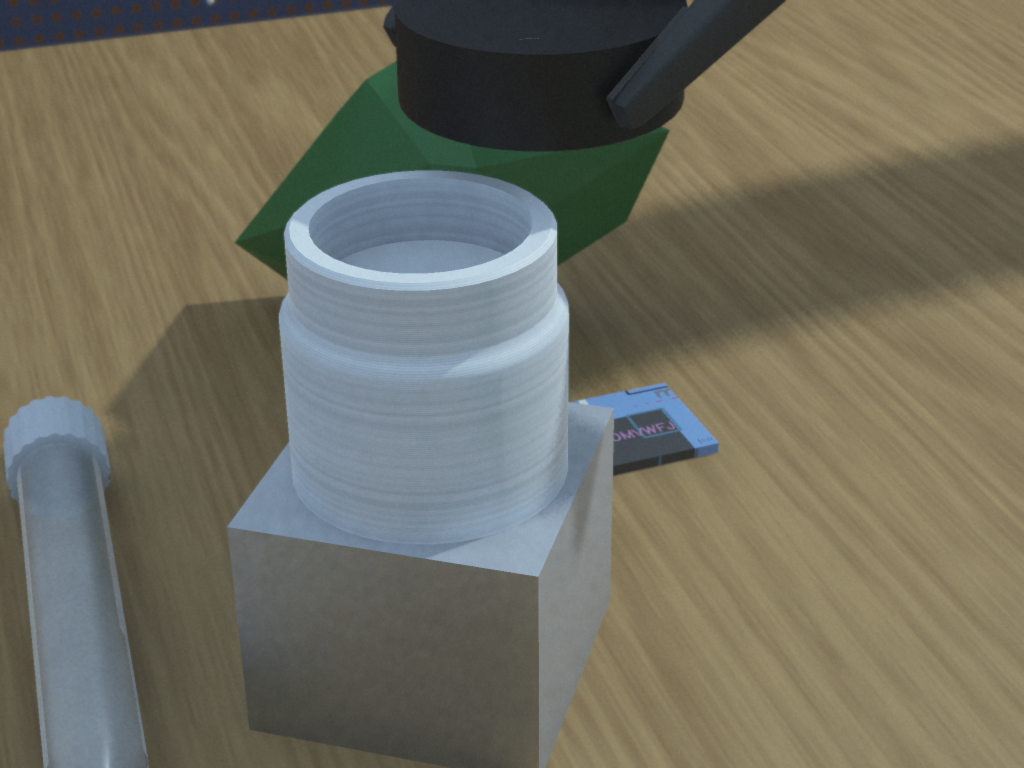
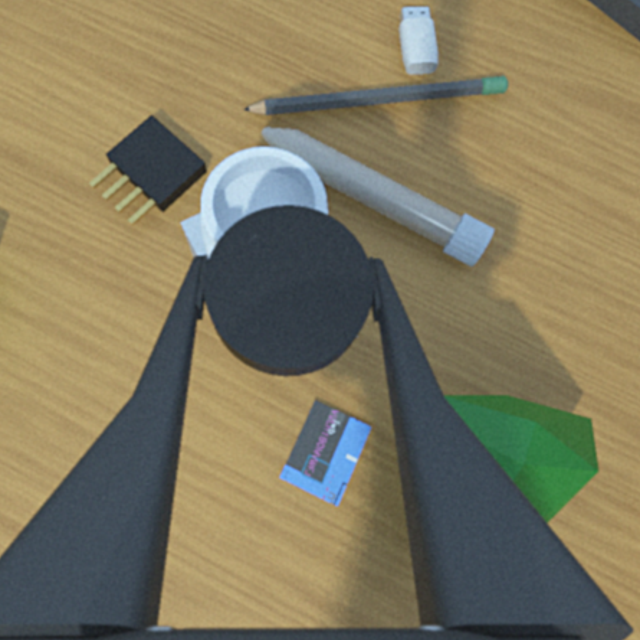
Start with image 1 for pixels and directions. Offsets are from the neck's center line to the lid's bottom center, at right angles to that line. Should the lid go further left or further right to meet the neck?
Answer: left

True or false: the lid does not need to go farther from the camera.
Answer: True

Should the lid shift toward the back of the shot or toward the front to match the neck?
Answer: Toward the front

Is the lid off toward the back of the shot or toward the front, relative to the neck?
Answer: Toward the back
